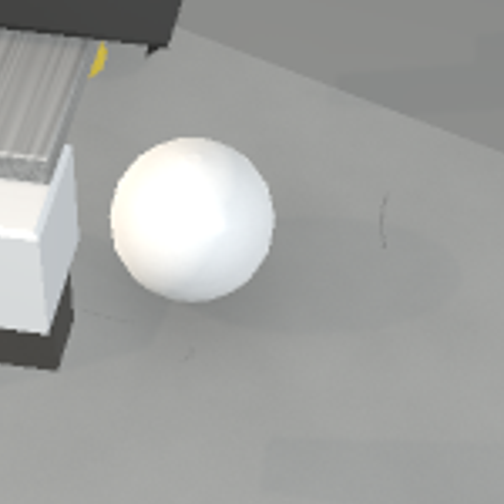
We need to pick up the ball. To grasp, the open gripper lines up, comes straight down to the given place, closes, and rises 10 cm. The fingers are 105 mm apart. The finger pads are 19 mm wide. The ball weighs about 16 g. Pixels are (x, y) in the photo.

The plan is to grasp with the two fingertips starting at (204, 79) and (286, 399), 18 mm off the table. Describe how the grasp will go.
It's held firmly, and lifts cleanly.
